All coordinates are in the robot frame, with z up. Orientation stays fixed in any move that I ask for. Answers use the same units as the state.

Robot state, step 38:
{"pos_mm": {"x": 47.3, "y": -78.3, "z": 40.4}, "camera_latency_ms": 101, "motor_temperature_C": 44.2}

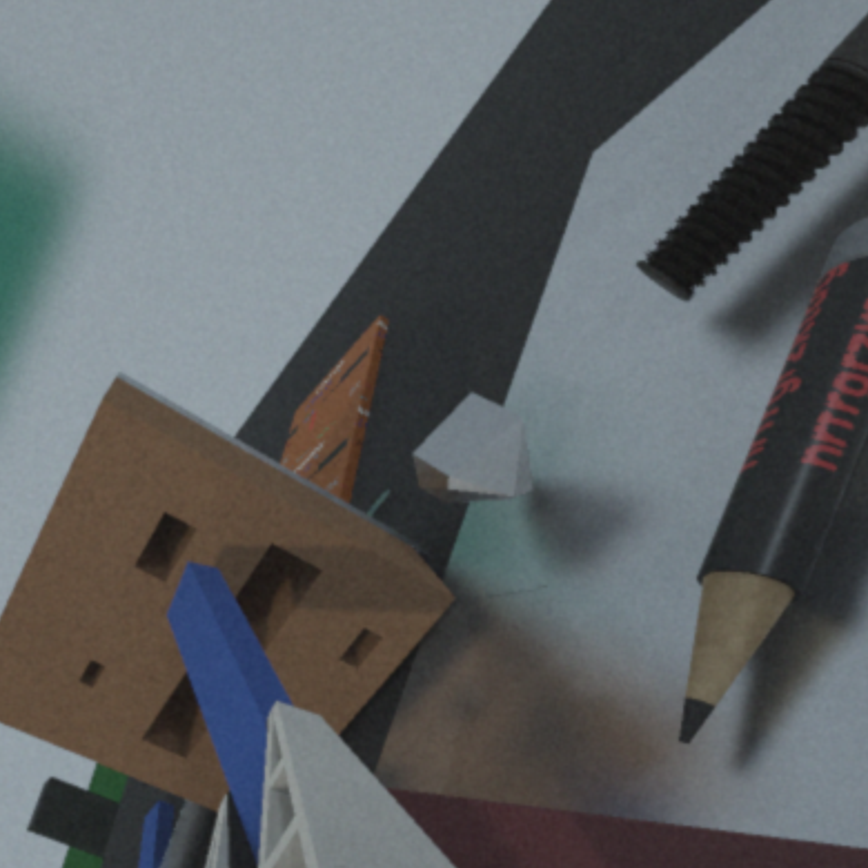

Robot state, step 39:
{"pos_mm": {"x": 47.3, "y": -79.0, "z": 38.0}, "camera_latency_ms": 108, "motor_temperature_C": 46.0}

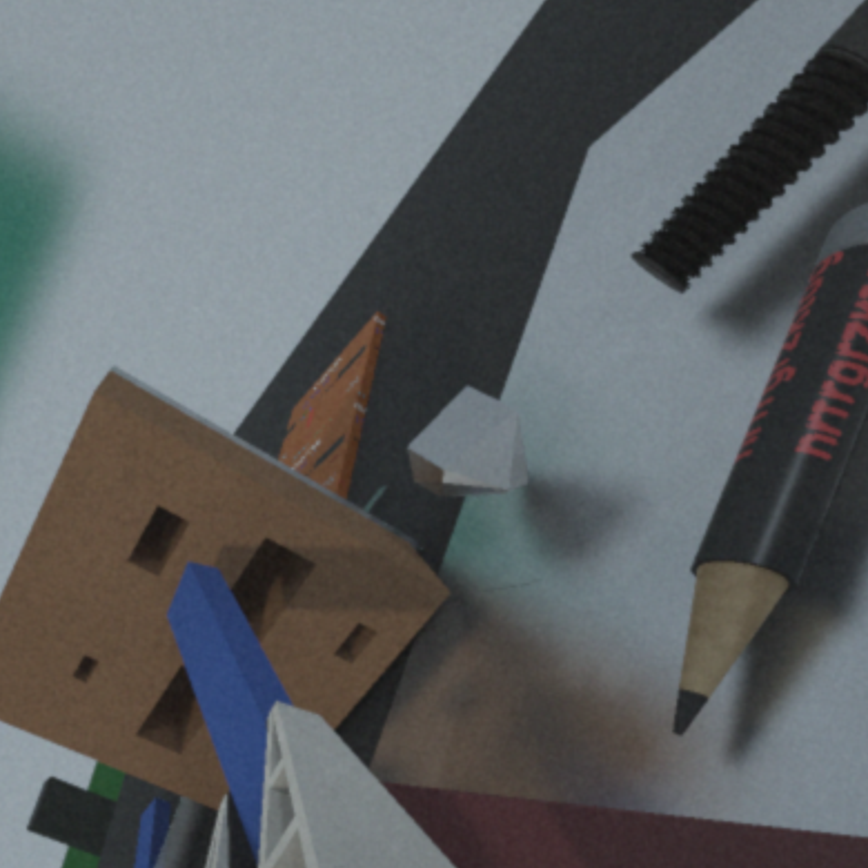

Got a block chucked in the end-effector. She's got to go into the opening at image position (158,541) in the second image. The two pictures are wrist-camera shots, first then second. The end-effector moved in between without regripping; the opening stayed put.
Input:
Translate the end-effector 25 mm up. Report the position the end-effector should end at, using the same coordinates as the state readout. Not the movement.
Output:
{"x": 47.3, "y": -79.0, "z": 63.0}

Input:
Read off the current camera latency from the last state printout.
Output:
108 ms
